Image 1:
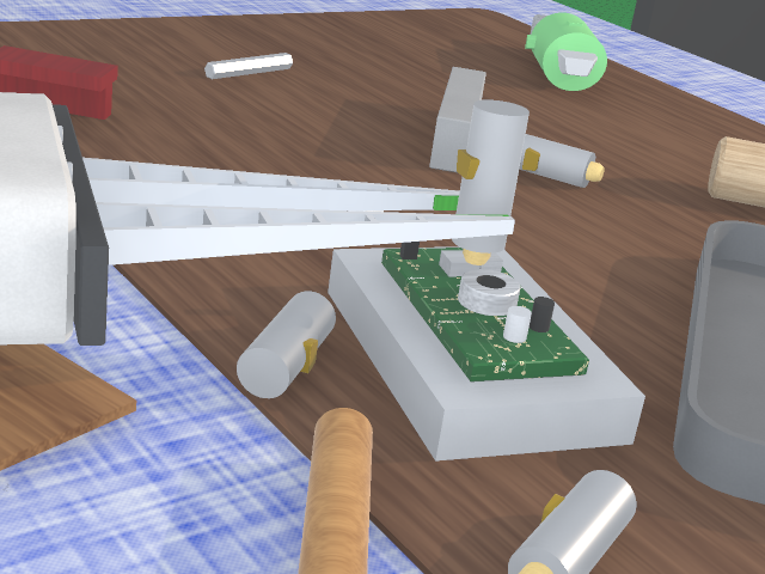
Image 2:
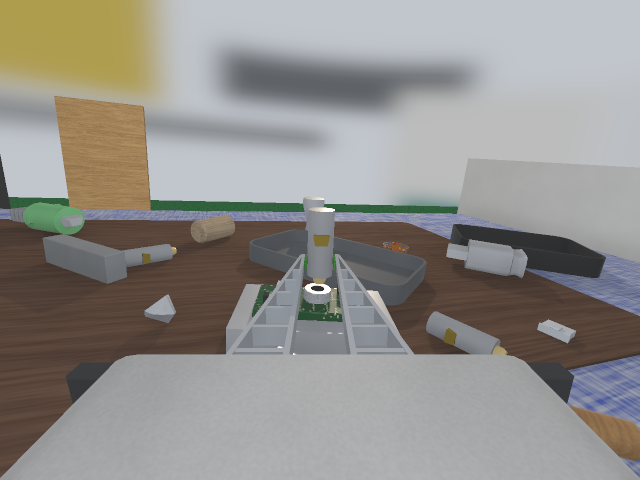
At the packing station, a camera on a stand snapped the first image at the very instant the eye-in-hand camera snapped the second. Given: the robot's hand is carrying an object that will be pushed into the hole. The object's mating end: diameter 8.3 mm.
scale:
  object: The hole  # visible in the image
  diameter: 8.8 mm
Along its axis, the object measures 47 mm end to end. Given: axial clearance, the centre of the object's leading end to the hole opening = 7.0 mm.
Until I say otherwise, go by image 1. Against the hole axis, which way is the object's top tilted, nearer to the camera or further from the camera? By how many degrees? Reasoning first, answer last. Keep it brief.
If it were straight, the object would be seen about 67° from end-on
It's seen about 69° from end-on
Its top leans 69 - 67 = 2° further from the camera, so its bottom points nearer to the camera
Answer: further, 2°
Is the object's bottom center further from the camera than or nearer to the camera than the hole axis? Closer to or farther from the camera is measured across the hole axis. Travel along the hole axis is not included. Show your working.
Image 1: bottom at x=475, y=261, hole at x=491, y=281
Image 2: bottom at x=319, y=282, hole at x=317, y=288
Let g be the gap along the axis, d the offset away from image 1's camera, and s the offset to the right in image 1
s ≈ -5.7 mm
In image 1 it looks 5.1 mm out along the axis: 0.91 g + 0.41 d = 5.1
In image 2 it looks 0.5 mm across the axis (right is positive): -0.92 d + 0.4 s = 0.5
Solving: g = 7.0 mm, d = -3.0 mm
Answer: nearer
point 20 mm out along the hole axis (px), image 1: x=502, y=220
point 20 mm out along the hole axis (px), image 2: x=320, y=259
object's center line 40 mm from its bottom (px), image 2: x=321, y=220
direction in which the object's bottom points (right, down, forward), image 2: [-0.03, 0.96, 0.26]
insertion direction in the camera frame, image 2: [-0.08, 0.96, 0.27]
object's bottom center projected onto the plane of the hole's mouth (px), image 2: x=318, y=292
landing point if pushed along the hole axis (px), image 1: x=471, y=282
